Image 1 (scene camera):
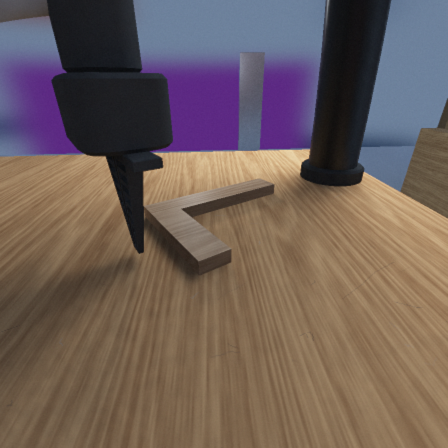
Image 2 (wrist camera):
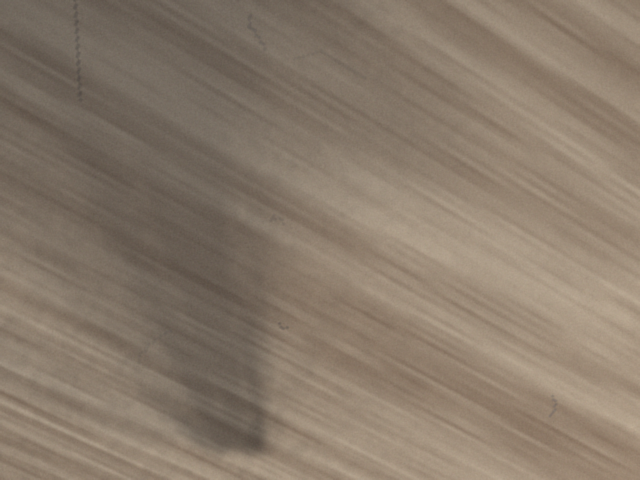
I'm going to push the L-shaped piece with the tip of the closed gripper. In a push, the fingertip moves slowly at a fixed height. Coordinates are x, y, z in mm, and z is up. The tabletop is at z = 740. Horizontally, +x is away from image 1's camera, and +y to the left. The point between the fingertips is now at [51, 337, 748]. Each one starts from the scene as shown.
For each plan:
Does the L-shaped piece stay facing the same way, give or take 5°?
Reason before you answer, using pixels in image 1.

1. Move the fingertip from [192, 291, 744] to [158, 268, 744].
Center of mass: [207, 210]
Path: [205, 191] to [222, 201]
Looking along the push, its line passes 30 mm left of the center of mass.
Pushing on the left turns it clockwise.
Answer: No.

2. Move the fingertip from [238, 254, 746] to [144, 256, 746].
Center of mass: [207, 210]
Path: [232, 179] to [233, 205]
Looking along the push, its line passes 29 mm left of the center of mass.
Pushing on the left turns it clockwise.
Answer: No.

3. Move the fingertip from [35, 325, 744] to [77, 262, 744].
Center of mass: [207, 210]
Path: [150, 264] to [229, 236]
Looking along the push, its line passes 56 mm right of the center of mass.
Pushing on the right turns it counterclockwise.
Answer: No.

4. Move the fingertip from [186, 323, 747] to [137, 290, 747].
Center of mass: [207, 210]
Path: [180, 191] to [203, 207]
Looking along the push, its line passes 1 mm left of the center of mass.
That leaves almost no lever to turn it.
Answer: Yes.

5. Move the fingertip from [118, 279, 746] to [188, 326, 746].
Center of mass: [207, 210]
Path: [212, 215] to [178, 191]
Looking along the push, its line passes 1 mm left of the center of mass.
That leaves almost no lever to turn it.
Answer: Yes.

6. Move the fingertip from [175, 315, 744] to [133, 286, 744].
Center of mass: [207, 210]
Path: [185, 196] to [206, 210]
Looking along the push, its line passes 1 mm left of the center of mass.
That leaves almost no lever to turn it.
Answer: Yes.

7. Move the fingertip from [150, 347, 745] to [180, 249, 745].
Center of mass: [207, 210]
Path: [155, 204] to [238, 194]
Looking along the push, its line passes 39 mm left of the center of mass.
Pushing on the left turns it clockwise.
Answer: No.

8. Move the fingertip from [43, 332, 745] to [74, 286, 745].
Center of mass: [207, 210]
Path: [143, 258] to [202, 237]
Looking along the push, its line passes 45 mm right of the center of mass.
Pushing on the right turns it counterclockwise.
Answer: No.
